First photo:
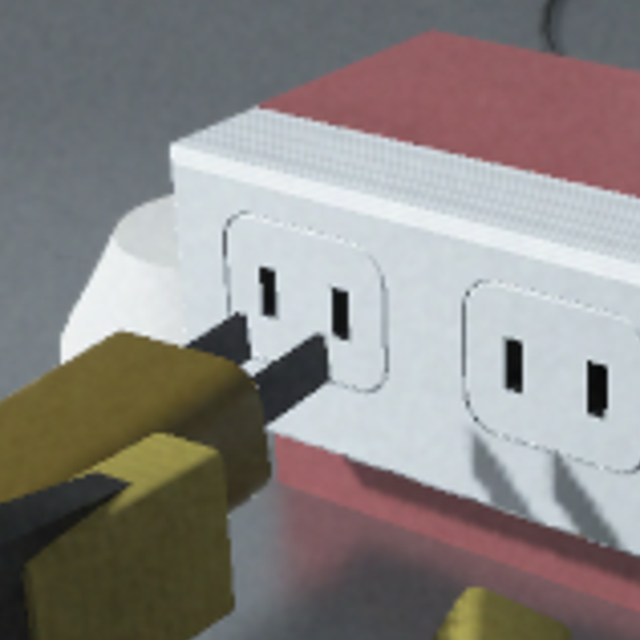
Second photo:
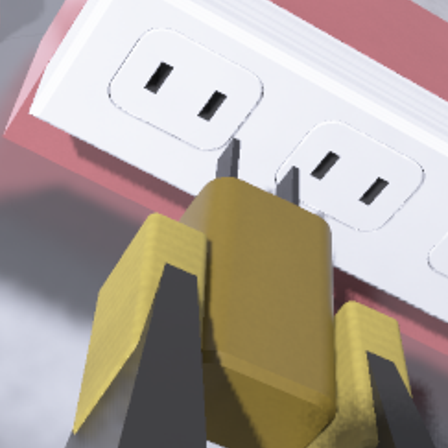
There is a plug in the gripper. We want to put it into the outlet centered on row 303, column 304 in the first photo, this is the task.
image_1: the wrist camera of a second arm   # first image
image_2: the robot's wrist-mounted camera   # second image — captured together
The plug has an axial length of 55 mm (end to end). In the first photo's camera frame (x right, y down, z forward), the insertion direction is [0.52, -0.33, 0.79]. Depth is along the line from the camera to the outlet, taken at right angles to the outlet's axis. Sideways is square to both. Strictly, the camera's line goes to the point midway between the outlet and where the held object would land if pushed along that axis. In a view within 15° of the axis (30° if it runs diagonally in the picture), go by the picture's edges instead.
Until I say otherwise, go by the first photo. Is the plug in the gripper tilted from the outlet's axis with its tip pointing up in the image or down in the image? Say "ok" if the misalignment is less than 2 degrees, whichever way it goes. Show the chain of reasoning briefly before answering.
Tip at (285, 344)
20 mm back along its center line: (175, 418)
If it were straight, that would be at (174, 410)
The difference has a component of 7.8 px down in the image
At about 8.59 px/mm, that's 7.8 / 8.59 = 0.9 mm
Its tail end leans asin(0.9 / 20) = 3° that way, so its tip points up in the image
Answer: Up

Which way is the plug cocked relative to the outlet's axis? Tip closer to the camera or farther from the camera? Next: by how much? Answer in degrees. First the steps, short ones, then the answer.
Tip at (285, 344)
20 mm back along its center line: (175, 418)
If it were straight, that would be at (174, 410)
The difference has a component of 3.5 px farther from the camera
At about 5.5 px/mm, that's 3.5 / 5.5 = 0.6 mm
Its tail end leans asin(0.6 / 20) = 2° that way, so its tip points closer to the camera
Answer: 2 degrees closer

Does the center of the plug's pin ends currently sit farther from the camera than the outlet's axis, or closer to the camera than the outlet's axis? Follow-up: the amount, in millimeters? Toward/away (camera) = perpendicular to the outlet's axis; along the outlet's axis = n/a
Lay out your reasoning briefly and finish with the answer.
The first photo: tip at (285, 344), outlet at (304, 303)
The second photo: tip at (258, 162), outlet at (185, 92)
Let g be the gap along the axis, d the offset away from the first photo's camera, and s the offset downward in the first photo
s ≈ 3.4 mm
In the first photo it looks 4.5 mm out along the axis: 0.73 g + 0.69 d - 0.01 s = 4.5
In the second photo it looks 15.4 mm across the axis (right is positive): -0.97 d + 0.23 s = 15.4
Solving: g = 20.5 mm, d = -15.1 mm
Answer: 15.1 mm closer
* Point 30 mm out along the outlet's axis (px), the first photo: (152, 390)
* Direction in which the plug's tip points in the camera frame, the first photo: [0.52, -0.38, 0.77]
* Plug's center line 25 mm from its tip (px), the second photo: (252, 259)
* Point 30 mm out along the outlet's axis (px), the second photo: (172, 184)
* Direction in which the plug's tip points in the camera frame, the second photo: [0.06, -0.53, 0.84]
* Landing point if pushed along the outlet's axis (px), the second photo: (260, 101)
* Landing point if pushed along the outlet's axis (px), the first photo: (384, 285)
